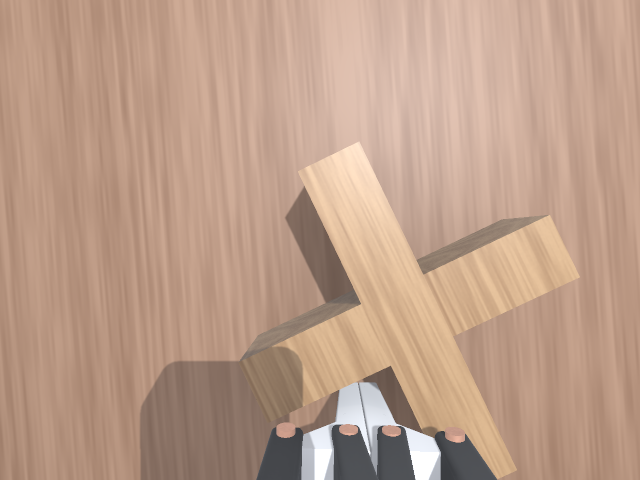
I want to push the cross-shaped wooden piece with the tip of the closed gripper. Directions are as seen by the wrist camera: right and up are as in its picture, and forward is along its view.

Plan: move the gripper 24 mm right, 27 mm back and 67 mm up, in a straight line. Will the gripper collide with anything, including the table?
Yes.
